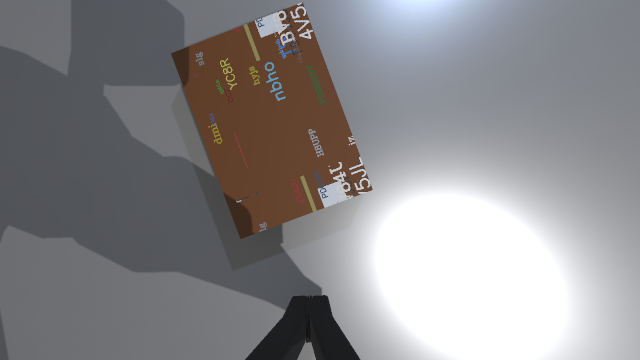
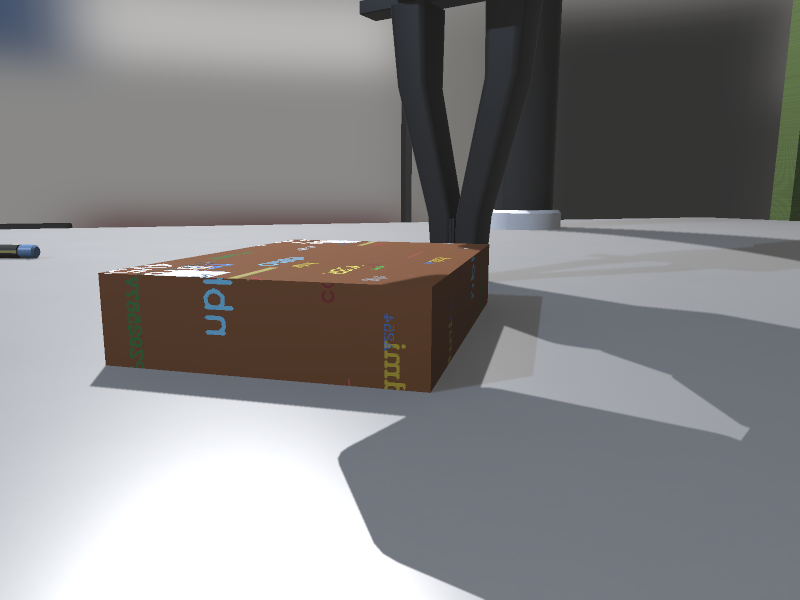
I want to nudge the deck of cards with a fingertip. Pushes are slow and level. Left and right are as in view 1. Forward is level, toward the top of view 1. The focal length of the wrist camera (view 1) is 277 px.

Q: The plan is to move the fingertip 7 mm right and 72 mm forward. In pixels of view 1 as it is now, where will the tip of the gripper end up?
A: [322, 174]

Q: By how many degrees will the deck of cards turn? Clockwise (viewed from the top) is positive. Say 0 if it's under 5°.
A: -11

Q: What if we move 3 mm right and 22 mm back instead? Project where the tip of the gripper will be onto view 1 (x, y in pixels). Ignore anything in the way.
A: [315, 349]
